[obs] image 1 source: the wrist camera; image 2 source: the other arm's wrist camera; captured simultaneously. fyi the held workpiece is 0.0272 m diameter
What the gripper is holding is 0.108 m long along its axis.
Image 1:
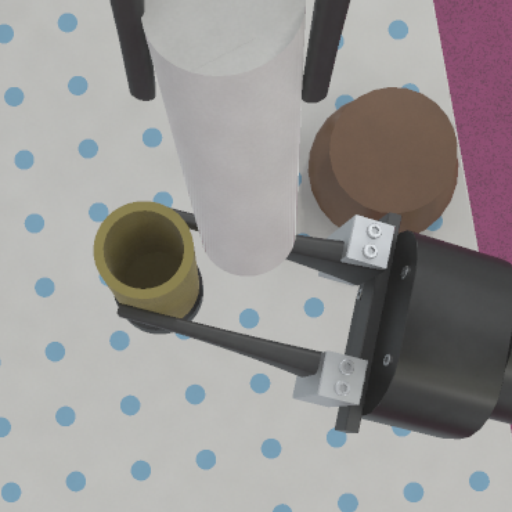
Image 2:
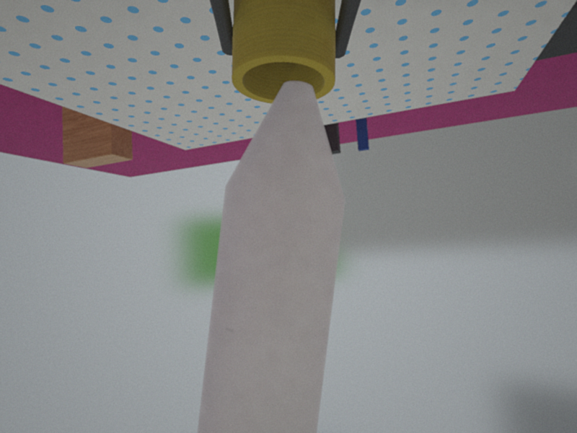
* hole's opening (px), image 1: (143, 249)
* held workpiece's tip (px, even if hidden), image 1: (252, 266)
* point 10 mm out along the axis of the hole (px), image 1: (140, 240)
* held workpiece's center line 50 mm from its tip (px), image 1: (243, 185)
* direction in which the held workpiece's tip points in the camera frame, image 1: [0.07, 0.22, 0.97]
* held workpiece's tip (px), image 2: (298, 86)
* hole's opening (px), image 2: (283, 83)
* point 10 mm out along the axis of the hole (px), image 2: (283, 111)
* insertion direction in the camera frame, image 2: [0.01, -1.00, 0.09]
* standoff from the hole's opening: 19.5 mm
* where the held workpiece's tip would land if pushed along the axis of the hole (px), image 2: (299, 6)
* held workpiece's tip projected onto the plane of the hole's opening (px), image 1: (249, 281)

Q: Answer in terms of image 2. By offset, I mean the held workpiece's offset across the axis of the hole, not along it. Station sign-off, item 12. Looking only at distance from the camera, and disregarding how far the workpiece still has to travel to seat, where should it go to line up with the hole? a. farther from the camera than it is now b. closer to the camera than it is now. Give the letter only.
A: a

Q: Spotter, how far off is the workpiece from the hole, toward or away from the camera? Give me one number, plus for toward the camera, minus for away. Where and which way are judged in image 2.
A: +38.7 mm

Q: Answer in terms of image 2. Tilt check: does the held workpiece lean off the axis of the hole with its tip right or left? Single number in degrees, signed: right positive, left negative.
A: 6

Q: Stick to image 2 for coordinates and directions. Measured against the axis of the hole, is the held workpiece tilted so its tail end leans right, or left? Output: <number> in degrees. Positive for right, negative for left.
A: -6

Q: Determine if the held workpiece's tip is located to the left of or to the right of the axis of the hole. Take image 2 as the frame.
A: right

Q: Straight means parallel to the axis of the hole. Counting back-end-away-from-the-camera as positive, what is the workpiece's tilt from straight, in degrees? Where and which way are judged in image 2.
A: 6 degrees

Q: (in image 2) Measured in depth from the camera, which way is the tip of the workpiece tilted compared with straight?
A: Toward the camera

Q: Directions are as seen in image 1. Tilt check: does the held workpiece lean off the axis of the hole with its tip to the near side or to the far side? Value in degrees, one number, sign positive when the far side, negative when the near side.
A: -8

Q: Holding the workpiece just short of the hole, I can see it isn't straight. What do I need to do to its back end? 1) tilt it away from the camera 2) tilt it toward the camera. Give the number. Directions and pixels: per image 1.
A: 2
